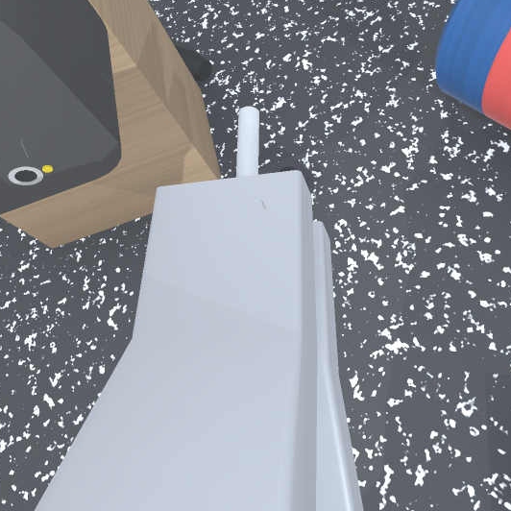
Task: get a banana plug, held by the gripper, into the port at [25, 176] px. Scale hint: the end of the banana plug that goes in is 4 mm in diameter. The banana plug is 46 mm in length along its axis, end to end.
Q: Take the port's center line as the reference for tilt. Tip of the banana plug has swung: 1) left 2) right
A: 2
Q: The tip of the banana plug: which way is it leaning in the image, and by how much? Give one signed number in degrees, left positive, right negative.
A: -14°
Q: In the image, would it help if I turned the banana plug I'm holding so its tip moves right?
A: No
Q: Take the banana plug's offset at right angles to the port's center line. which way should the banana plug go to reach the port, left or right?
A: left
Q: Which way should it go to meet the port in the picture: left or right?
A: Left
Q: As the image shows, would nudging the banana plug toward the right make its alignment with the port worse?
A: Yes
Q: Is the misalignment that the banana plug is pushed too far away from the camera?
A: No
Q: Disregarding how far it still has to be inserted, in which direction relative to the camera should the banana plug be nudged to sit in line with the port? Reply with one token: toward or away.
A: away
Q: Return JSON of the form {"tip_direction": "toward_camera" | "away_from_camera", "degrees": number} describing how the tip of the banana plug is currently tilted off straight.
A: {"tip_direction": "toward_camera", "degrees": 5}
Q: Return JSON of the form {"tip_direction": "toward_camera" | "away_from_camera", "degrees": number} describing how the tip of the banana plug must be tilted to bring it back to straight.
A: {"tip_direction": "away_from_camera", "degrees": 5}
